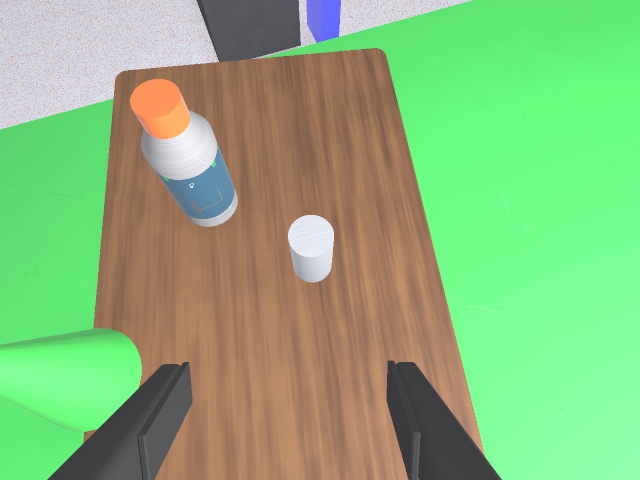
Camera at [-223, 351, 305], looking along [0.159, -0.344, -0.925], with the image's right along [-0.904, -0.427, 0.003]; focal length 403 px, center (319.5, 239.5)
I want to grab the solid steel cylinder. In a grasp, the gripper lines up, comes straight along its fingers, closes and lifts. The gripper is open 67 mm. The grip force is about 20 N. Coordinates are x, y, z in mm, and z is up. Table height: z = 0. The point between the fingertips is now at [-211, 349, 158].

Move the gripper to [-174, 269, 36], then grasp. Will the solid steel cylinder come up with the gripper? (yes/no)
yes

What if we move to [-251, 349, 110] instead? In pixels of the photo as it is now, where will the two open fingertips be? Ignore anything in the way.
[303, 429] and [456, 428]

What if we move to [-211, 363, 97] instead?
[213, 417] and [355, 416]

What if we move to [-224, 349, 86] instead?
[256, 401] and [389, 400]

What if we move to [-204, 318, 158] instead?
[221, 295] and [401, 294]
